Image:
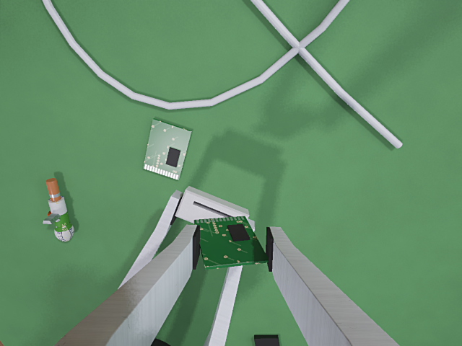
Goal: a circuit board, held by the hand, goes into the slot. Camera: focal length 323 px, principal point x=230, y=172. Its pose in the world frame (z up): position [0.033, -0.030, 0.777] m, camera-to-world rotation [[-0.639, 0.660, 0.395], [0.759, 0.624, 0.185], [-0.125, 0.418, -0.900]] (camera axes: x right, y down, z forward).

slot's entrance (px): x=216, y=211
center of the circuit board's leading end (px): x=219, y=218
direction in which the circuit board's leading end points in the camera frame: [-0.22, -0.36, 0.90]
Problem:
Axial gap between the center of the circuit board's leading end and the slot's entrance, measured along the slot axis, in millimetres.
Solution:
Unclear when looking along the axis: roughly 0 to 17 mm. A side view would help.
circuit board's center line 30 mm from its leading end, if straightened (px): x=216, y=235
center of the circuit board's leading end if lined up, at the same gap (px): x=215, y=216
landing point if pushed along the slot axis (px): x=220, y=214
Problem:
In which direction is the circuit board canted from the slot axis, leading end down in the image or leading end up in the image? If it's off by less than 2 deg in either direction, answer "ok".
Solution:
up
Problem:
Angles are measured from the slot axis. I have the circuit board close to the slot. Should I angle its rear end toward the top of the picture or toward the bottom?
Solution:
Top
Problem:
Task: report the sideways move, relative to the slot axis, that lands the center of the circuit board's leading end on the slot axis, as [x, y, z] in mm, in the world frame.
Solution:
[0.5, -2.7, -0.2]
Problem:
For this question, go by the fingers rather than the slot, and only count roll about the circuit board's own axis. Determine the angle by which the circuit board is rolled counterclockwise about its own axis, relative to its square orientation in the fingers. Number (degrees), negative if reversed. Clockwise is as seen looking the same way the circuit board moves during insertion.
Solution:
-1
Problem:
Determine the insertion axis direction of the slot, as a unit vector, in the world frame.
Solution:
[0.32, 0.13, -0.94]
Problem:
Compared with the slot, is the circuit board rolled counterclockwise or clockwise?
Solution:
counterclockwise
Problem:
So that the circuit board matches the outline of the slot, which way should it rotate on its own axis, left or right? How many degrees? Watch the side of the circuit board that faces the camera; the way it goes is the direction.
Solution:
right, 22 deg
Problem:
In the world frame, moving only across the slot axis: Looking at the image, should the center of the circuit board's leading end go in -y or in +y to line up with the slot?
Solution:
-y
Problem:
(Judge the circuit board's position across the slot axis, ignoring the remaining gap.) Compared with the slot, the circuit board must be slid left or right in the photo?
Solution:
Left
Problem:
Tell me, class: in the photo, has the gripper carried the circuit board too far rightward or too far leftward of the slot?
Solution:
It has carried it too far rightward.
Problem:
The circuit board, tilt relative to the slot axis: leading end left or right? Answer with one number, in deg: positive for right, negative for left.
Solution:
-13
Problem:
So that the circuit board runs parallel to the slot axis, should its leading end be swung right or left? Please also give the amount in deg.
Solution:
right, 13 deg
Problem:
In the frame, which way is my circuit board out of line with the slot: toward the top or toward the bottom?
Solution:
bottom
